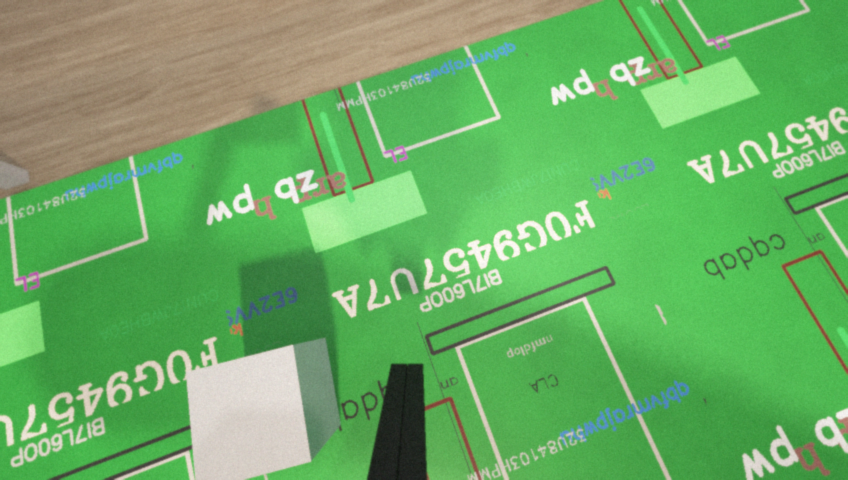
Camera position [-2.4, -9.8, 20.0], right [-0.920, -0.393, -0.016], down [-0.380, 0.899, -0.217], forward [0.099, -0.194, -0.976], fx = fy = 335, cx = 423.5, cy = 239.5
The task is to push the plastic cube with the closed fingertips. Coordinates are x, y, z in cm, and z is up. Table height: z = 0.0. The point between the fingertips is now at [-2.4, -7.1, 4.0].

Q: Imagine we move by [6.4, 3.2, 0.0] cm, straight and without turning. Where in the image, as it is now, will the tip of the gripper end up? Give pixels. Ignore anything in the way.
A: [248, 382]

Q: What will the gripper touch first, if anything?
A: The plastic cube
